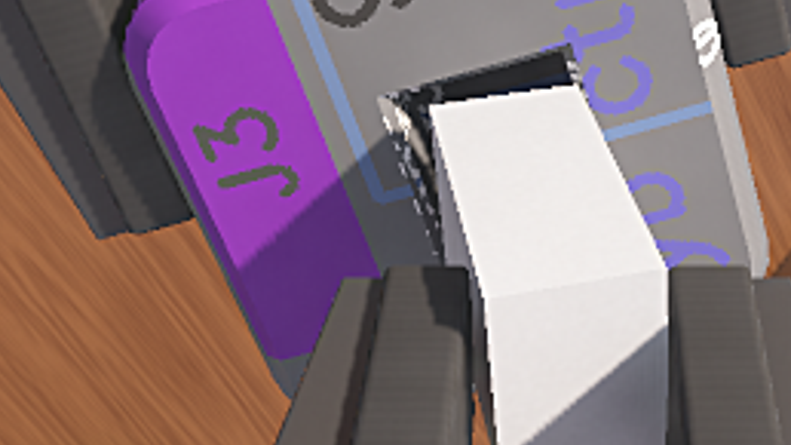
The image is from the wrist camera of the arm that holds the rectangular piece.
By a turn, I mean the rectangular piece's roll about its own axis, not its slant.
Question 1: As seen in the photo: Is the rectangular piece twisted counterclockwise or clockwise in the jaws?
counterclockwise
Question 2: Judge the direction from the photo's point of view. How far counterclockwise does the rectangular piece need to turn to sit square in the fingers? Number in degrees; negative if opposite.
-3
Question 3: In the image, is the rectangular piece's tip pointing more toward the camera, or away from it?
away
